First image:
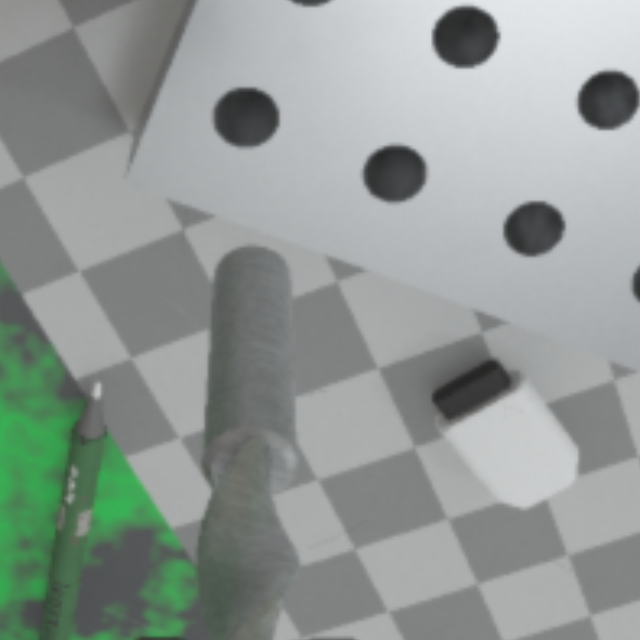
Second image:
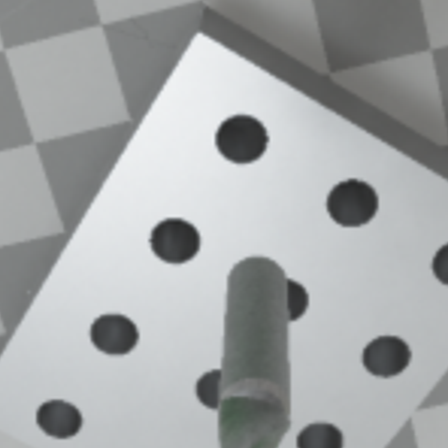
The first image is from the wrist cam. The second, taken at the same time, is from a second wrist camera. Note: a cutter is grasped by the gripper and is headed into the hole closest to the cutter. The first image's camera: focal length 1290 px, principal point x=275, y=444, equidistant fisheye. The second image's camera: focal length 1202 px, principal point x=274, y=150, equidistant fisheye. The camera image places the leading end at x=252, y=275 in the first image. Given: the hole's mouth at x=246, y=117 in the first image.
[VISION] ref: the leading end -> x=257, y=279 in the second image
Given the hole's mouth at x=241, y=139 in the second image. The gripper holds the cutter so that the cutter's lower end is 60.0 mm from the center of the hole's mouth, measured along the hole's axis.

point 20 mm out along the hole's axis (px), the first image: x=244, y=168
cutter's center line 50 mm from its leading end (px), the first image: x=248, y=537
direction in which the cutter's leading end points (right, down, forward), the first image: [-0.01, -0.62, 0.78]
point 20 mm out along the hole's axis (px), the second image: x=239, y=175
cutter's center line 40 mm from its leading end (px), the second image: x=254, y=413
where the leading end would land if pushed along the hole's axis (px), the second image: x=259, y=149
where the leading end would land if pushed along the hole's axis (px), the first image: x=255, y=95
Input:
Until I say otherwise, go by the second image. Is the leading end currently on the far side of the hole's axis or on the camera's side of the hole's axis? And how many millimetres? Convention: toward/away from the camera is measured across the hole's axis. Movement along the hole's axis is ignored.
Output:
far side, 2.2 mm
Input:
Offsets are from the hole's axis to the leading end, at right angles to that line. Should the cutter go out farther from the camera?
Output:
No
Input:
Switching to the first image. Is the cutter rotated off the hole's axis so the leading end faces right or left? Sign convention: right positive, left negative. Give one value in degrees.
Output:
0
